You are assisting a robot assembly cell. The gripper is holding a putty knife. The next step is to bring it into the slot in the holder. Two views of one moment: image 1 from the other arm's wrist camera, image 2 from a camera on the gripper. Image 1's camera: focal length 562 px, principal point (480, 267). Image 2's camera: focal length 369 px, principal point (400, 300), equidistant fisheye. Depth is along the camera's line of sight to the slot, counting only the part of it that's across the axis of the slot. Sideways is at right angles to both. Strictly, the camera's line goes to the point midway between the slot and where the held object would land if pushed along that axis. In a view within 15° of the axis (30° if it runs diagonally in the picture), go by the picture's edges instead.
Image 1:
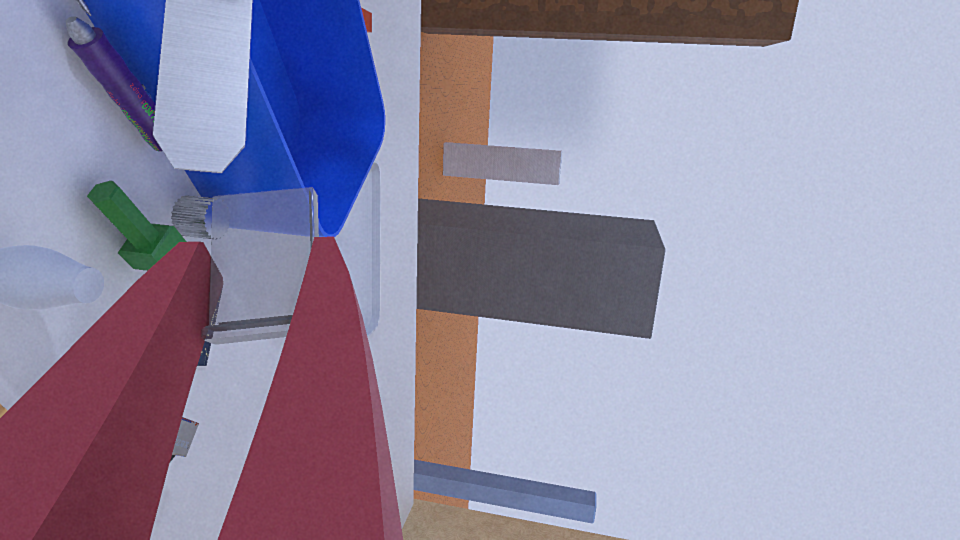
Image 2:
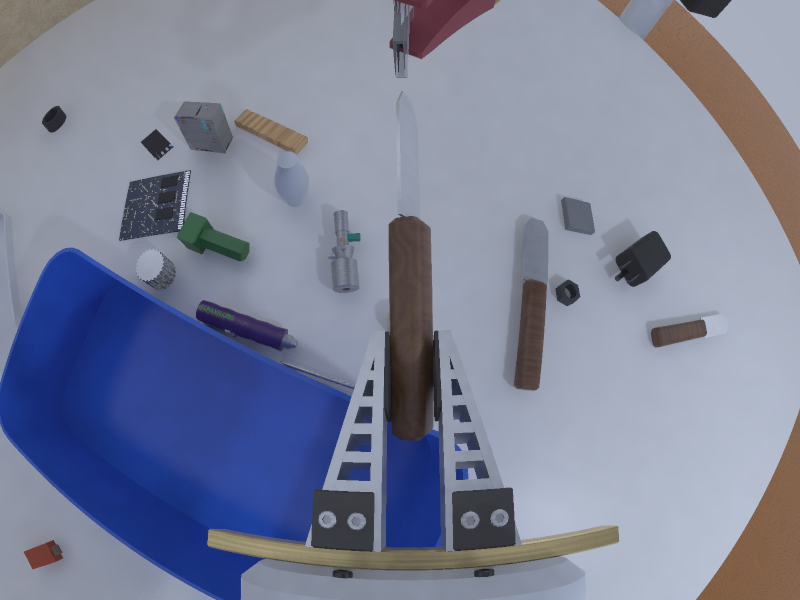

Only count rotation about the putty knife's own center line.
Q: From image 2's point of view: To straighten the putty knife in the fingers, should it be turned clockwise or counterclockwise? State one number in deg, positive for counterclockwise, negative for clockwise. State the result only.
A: -20
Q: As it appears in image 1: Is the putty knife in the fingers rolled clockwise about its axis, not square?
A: Yes
